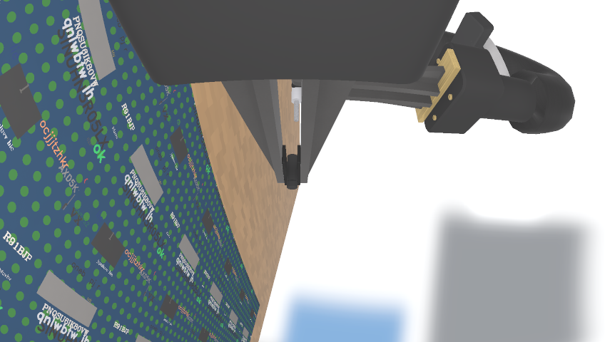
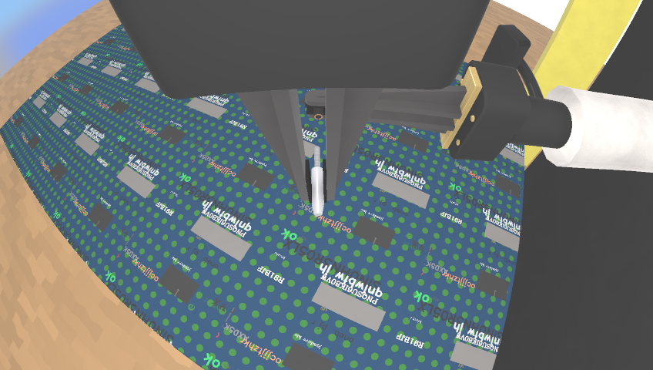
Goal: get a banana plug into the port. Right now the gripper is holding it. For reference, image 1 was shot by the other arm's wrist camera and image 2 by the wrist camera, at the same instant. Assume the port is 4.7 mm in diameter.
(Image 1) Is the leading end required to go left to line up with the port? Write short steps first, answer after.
Leading end at (296, 120), port at (292, 155)
Gap along the axis ≈ 29.3 mm
Pushed straight in, it lands at (295, 156)
Its miss has a component of 3.5 px right
Scale that way ≈ 1.41 px/mm
Offset = 3.5 / 1.41 = 2.5 mm
Answer: yes

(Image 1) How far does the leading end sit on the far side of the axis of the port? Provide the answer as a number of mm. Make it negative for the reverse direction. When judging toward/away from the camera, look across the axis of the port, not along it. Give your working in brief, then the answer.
Image 1: leading end at (296, 120), port at (292, 155)
Image 2: leading end at (317, 147), port at (318, 116)
Let g be the gap along the axis, d the offset away from image 1's camera, and s the offset to the right in image 1
s ≈ 2.5 mm
In image 1 it looks 26.6 mm out along the axis: 0.92 g - 0.39 d = 26.6
In image 2 it looks -1.3 mm across the axis (right is positive): -1.0 d - 0.07 s = -1.3
Solving: g = 29.4 mm, d = 1.1 mm
Answer: 1.1
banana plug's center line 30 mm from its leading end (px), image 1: (296, 89)
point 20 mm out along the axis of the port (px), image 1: (292, 130)
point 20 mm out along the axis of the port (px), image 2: (318, 138)
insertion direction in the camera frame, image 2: [-0.03, -0.91, 0.41]
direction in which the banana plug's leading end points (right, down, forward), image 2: [-0.03, -0.92, 0.40]
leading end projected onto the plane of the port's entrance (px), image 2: (316, 114)
